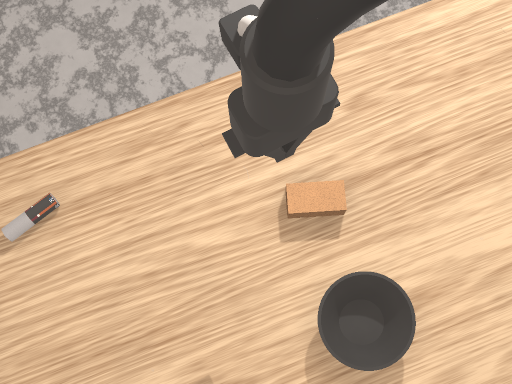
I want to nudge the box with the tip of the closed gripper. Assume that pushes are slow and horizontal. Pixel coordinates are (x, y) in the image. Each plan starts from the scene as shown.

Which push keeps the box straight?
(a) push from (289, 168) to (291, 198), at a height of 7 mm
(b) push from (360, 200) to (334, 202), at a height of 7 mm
(b)
